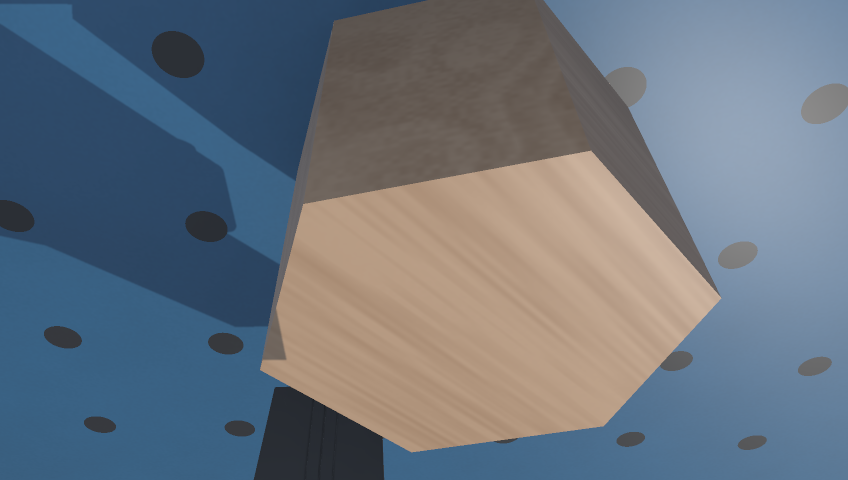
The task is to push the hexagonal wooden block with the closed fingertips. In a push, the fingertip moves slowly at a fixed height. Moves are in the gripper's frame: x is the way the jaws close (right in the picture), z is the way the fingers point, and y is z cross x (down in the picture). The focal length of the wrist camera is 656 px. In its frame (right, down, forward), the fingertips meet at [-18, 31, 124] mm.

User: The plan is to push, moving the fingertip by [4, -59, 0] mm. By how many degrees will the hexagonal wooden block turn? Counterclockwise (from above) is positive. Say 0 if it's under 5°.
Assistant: -33

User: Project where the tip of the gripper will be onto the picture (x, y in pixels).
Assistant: [328, 141]

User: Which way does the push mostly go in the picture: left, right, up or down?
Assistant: up

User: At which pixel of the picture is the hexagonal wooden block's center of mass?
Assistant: [467, 221]

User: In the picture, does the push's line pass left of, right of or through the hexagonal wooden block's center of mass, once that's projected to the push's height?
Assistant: Left of it
